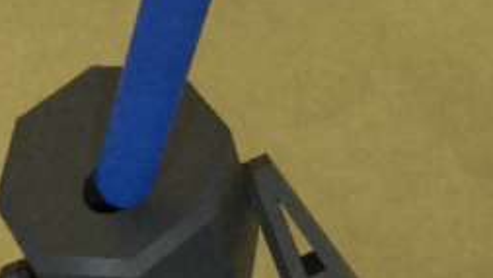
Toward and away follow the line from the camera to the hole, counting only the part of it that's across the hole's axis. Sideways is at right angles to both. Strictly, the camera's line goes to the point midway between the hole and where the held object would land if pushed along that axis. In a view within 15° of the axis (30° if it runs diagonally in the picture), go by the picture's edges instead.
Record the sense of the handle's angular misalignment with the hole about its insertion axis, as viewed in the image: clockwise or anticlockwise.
clockwise
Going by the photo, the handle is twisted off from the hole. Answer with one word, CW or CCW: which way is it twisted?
CW
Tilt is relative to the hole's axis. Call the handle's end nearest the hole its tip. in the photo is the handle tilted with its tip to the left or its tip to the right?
left
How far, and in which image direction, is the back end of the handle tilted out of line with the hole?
19° to the right
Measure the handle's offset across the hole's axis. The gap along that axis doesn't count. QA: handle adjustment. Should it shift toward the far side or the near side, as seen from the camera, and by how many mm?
Far side, 2.1 mm
